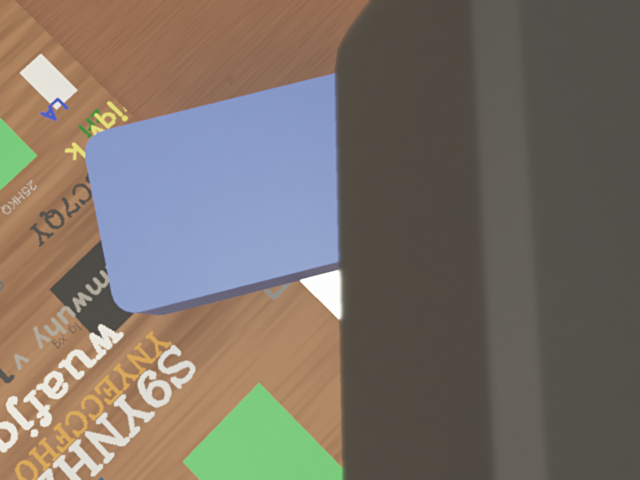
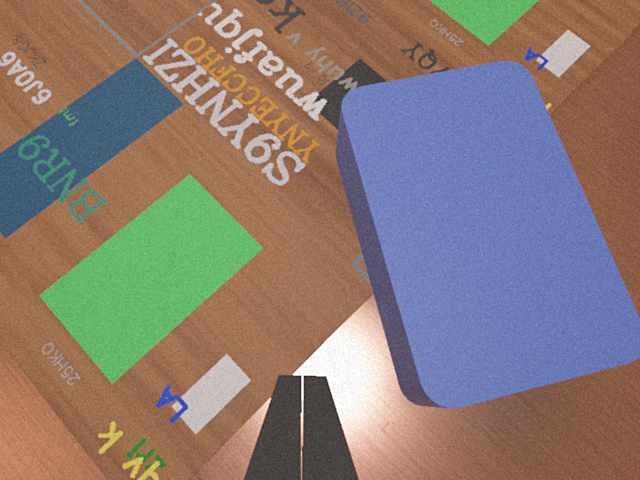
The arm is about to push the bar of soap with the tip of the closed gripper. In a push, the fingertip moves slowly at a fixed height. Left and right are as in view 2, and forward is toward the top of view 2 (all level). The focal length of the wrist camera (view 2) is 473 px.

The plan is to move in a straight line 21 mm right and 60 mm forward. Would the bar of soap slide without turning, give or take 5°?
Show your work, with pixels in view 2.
The push goes from (302, 393) to (383, 159).
In view 2, it goes mostly up.
The center of mass is at (466, 229). Projected to the push's height, it's at (476, 219).
The push's line passes left of the center of mass.
Pushing up, left of the center of mass, turns it clockwise.
Answer: No
